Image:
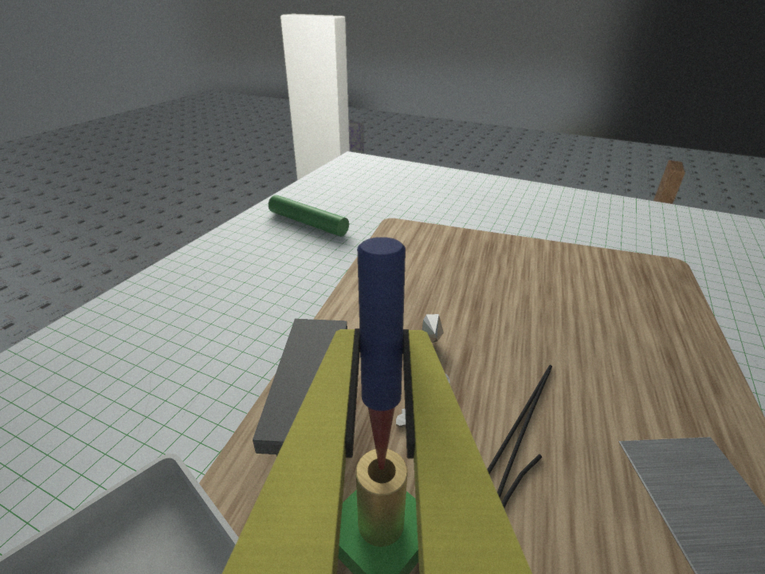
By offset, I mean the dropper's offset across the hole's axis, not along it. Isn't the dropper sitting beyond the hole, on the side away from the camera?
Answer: Yes

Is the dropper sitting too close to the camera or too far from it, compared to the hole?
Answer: Too far

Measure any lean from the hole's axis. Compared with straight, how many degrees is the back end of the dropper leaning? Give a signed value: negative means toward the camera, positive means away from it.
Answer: +5°

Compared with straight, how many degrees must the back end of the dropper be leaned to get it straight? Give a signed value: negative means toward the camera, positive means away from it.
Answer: -5°

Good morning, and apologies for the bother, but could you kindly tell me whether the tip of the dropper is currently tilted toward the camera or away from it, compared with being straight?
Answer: Toward
